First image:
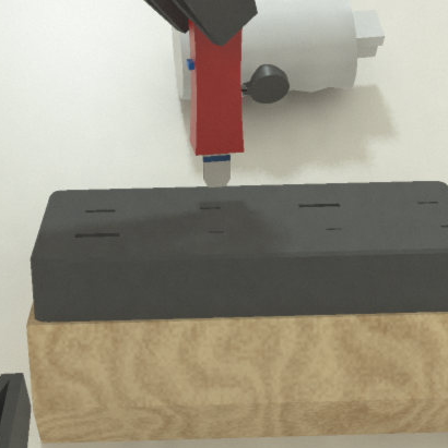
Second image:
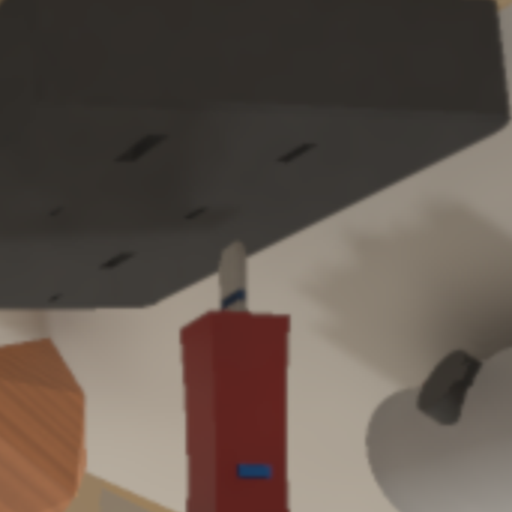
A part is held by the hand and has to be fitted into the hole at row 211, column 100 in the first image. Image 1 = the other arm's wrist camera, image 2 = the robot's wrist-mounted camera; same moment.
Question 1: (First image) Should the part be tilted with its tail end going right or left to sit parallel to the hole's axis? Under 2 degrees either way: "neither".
neither

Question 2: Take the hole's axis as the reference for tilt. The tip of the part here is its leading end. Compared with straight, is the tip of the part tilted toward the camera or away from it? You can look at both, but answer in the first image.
The tip is tilted 6° away from the camera.

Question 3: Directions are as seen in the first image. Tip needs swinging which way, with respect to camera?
Toward the camera.

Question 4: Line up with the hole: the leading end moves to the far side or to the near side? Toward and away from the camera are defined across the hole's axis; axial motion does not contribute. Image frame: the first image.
near side
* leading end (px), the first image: (216, 186)
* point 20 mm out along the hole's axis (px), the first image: (95, 101)
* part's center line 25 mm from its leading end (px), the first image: (215, 51)
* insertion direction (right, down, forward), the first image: [0.02, 0.93, 0.36]
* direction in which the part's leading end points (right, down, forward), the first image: [0.04, 0.89, 0.46]
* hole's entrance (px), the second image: (295, 153)
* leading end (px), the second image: (232, 246)
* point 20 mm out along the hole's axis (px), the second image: (319, 384)
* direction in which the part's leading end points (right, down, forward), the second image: [0.00, -0.99, 0.17]
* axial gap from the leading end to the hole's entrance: 3 mm
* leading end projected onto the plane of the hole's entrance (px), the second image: (229, 218)
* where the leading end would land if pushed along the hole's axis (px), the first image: (216, 201)
